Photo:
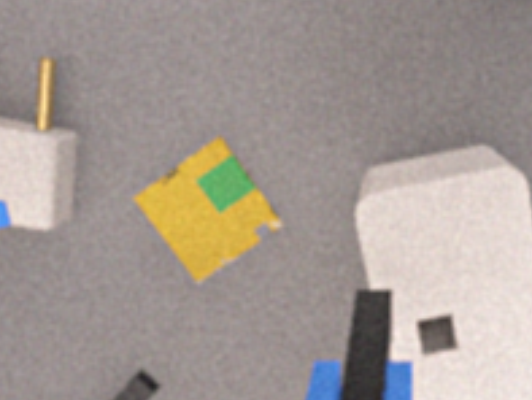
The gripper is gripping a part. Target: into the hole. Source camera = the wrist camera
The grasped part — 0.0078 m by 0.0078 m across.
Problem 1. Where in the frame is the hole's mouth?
(437, 335)

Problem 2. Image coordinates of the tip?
(374, 306)

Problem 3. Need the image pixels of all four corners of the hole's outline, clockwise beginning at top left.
(415, 321), (451, 314), (458, 349), (422, 356)

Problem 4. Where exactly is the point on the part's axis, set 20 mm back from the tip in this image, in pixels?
(371, 343)

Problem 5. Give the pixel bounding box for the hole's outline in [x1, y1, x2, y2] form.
[415, 314, 458, 356]

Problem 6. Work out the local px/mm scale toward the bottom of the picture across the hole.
4.0

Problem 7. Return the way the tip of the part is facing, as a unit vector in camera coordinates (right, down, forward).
[0.00, -0.43, 0.90]

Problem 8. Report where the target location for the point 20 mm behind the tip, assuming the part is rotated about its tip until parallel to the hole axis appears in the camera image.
(373, 331)

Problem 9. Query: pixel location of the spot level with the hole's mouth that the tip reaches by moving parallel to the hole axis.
(376, 284)

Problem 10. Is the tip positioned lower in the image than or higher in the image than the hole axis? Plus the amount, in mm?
higher, 12.5 mm

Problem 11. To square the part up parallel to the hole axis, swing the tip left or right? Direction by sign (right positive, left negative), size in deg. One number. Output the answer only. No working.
-1.4

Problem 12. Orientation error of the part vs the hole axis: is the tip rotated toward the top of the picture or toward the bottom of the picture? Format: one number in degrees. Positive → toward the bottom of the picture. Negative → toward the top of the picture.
-6.8

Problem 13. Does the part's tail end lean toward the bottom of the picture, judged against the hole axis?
yes
